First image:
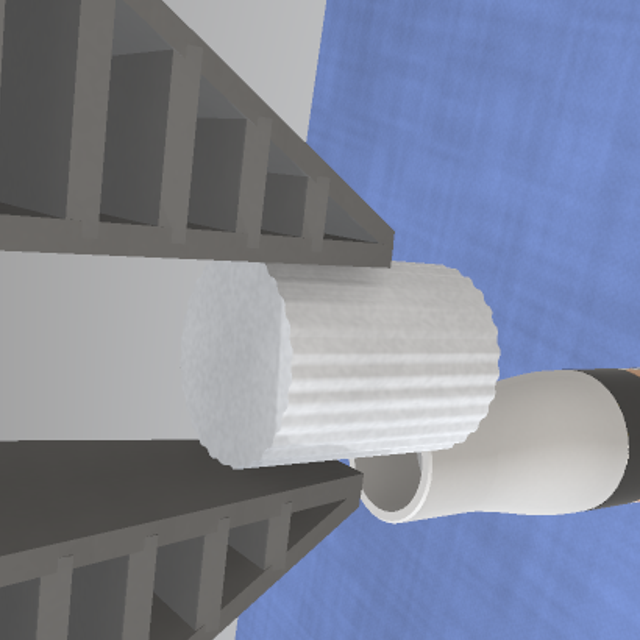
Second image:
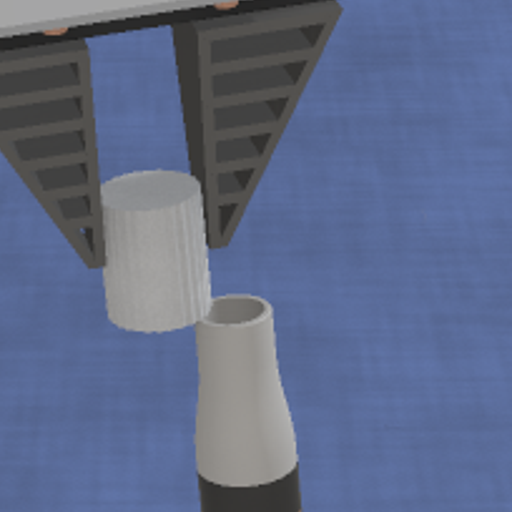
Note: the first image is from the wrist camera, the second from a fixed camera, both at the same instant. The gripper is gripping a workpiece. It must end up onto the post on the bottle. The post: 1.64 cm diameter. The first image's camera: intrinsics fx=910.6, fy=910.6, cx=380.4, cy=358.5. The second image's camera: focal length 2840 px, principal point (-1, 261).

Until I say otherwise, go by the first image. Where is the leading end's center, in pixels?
(432, 357)
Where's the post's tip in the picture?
(386, 458)
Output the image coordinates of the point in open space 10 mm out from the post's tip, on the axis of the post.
(322, 464)
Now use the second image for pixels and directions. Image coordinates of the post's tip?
(232, 310)
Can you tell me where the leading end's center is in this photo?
(159, 309)
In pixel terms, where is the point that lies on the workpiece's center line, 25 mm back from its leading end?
(148, 200)
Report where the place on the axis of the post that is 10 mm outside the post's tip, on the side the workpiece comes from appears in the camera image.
(228, 266)
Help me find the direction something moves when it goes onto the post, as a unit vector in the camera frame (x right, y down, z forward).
[0.12, 0.91, 0.40]
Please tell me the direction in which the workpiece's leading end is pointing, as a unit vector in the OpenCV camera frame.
[0.12, 0.91, 0.40]
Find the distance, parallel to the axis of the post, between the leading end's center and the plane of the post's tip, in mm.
0.2 mm
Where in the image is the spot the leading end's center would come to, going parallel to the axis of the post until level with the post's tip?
(160, 310)
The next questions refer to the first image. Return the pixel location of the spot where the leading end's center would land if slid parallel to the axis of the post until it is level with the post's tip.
(433, 357)
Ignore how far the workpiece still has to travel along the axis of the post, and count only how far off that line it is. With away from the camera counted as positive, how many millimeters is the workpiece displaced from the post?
-9.8 mm
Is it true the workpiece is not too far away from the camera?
Yes
